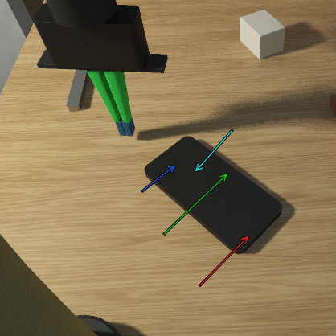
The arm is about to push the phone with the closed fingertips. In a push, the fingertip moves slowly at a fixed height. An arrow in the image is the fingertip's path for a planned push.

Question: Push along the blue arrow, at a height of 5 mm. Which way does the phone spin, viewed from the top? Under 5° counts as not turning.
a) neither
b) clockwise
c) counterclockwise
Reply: b
